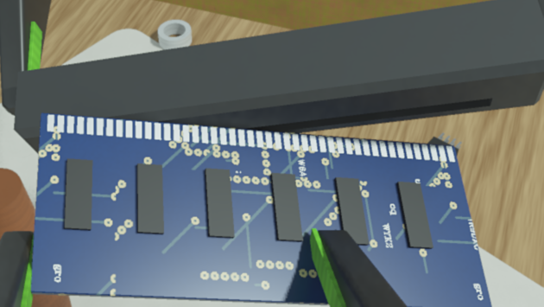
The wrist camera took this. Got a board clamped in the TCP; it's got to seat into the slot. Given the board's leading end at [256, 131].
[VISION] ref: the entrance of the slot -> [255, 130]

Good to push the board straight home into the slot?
No. Twist the board 27° anticlockwise, as seen from its tail end. Then push it straight in.

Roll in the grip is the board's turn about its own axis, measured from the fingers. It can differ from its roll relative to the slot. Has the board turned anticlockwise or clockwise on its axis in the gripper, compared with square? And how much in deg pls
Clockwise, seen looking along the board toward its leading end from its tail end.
11° clockwise

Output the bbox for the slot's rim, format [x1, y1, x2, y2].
[49, 98, 490, 158]

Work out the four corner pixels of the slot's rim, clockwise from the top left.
[49, 152], [490, 98], [487, 106], [55, 158]

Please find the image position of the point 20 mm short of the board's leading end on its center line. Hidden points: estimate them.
[265, 222]

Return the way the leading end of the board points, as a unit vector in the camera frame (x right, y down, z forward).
[-0.01, -0.87, 0.49]

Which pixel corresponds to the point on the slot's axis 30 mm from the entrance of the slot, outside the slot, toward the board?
[269, 271]

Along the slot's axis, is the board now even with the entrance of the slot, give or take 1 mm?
yes

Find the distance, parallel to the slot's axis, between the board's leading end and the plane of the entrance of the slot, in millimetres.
0.2 mm

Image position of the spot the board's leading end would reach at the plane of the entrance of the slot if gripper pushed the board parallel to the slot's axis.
[256, 130]
